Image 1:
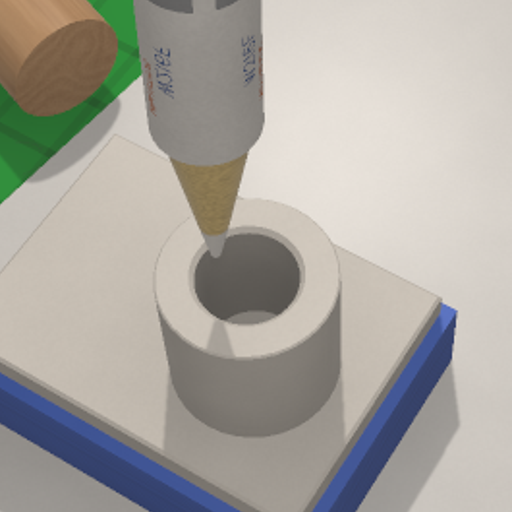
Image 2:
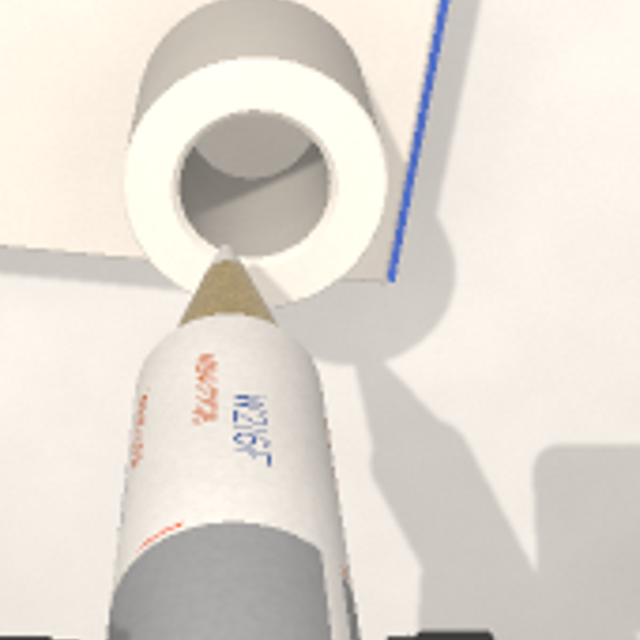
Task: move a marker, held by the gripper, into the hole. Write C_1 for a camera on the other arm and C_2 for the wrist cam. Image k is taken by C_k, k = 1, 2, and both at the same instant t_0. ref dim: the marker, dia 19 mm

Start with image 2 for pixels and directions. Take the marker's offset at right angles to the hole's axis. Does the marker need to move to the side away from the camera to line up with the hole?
No

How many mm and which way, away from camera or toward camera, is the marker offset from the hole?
3.7 mm away from the camera.

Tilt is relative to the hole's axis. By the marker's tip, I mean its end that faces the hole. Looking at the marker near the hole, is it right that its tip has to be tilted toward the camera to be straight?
Yes

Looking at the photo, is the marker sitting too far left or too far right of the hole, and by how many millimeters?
Too far left, 3.8 mm
